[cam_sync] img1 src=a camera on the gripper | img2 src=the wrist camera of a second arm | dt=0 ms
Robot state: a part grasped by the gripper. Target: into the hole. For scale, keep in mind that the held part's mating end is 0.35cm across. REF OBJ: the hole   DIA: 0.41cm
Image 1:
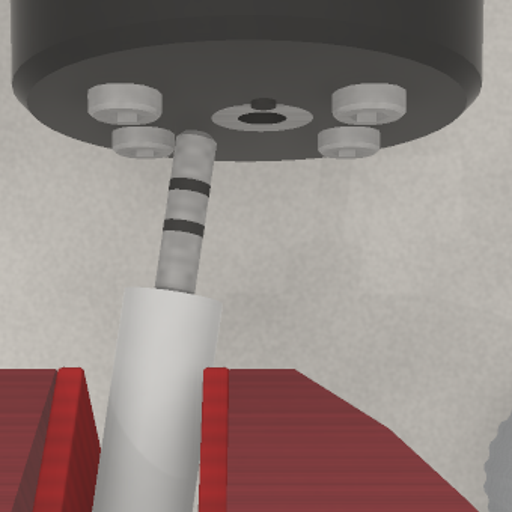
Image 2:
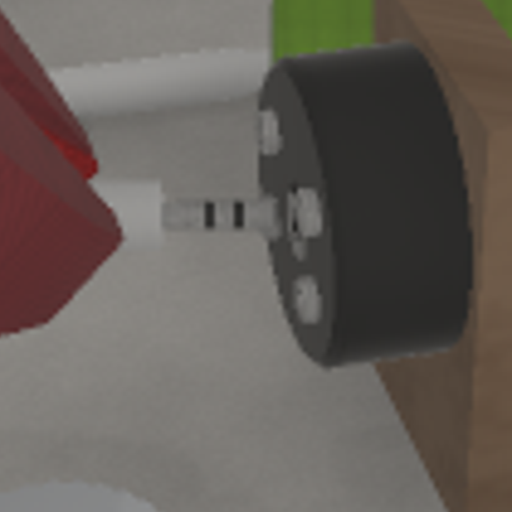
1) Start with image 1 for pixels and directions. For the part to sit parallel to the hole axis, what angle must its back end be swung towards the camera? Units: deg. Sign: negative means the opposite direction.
-3

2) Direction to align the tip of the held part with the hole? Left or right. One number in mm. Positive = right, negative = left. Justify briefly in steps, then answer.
Tip at (197, 134), hole at (262, 118)
Gap along the axis ≈ 0.9 mm
Pushed straight in, it lands at (197, 123)
Its miss has a component of 64.8 px left
Scale that way ≈ 11.8 px/mm
Offset = 64.8 / 11.8 = 5.5 mm
Final answer: +5.5

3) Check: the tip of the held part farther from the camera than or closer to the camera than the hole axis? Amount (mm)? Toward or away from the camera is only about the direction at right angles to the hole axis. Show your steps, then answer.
Image 1: tip at (197, 134), hole at (262, 118)
Image 2: tip at (276, 214), hole at (296, 225)
Let g be the gap along the axis, d the offset away from image 1's camera, and s the offset to the right in image 1
s ≈ -5.5 mm
In image 1 it looks 1.3 mm out along the axis: 0.97 g + 0.25 d + 0.01 s = 1.3
In image 2 it looks -1.6 mm across the axis (down is positive): 0.82 d + 0.57 s = -1.6
Solving: g = 0.9 mm, d = 1.9 mm
Final answer: 1.9 mm farther

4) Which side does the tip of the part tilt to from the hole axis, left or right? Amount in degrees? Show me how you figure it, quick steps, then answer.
Tip at (197, 134)
30 mm back along its center line: (147, 480)
If it were straight, that would be at (198, 481)
The difference has a component of 50.2 px left
At about 11.46 px/mm, that's 50.2 / 11.46 = 4.4 mm
Its back end leans asin(4.4 / 30) = 8° that way, so its tip points right
Final answer: 8° right
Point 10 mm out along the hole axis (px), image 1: (261, 239)
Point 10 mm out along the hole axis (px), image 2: (213, 236)
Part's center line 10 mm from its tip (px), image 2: (193, 215)
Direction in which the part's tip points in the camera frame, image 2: [1.00, -0.01, 0.02]
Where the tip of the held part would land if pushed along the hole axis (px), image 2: (284, 213)

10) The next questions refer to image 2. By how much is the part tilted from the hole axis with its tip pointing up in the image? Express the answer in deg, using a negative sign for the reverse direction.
-7

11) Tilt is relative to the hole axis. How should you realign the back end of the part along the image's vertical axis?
Tilt it down
